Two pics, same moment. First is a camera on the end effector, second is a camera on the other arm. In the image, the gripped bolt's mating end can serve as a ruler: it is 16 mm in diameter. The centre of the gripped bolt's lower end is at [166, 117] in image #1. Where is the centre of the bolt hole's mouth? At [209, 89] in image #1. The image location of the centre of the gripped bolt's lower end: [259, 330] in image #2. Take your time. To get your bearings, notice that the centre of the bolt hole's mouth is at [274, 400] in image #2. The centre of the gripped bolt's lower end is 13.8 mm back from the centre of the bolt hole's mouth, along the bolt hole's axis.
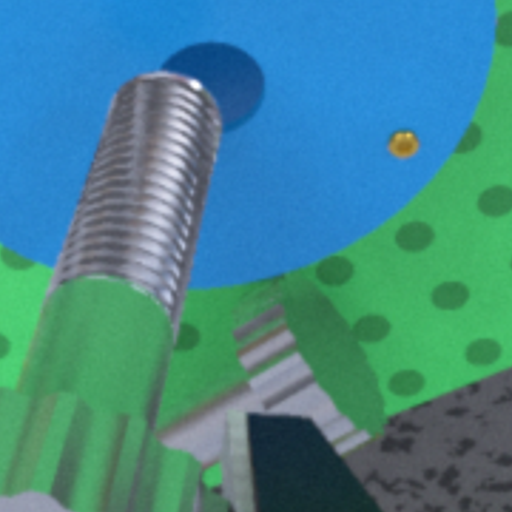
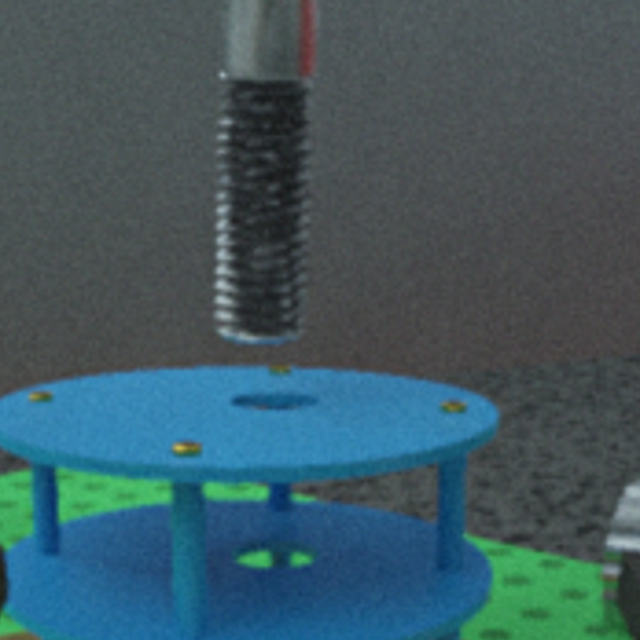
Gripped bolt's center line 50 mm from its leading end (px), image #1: [98, 360]
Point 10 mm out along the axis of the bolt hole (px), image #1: [213, 128]
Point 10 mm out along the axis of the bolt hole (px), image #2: [274, 346]
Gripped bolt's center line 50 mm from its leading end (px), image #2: [269, 41]
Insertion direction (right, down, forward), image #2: [0.00, 1.00, 0.07]
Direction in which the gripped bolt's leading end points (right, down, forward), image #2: [-0.04, 0.97, 0.24]
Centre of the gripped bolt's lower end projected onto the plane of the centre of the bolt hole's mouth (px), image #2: [260, 408]
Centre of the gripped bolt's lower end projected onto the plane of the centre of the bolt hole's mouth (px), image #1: [164, 64]
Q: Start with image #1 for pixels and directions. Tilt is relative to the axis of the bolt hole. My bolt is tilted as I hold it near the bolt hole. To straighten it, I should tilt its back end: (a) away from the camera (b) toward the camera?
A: a
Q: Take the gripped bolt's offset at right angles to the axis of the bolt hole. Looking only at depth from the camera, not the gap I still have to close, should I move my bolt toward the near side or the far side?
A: Toward the far side.
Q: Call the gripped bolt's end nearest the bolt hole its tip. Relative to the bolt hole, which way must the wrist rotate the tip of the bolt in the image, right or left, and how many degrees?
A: Left, 10 degrees
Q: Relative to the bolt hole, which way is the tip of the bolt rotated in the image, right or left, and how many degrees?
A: Right, 10 degrees
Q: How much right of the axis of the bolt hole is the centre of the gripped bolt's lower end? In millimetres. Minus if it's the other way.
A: -6
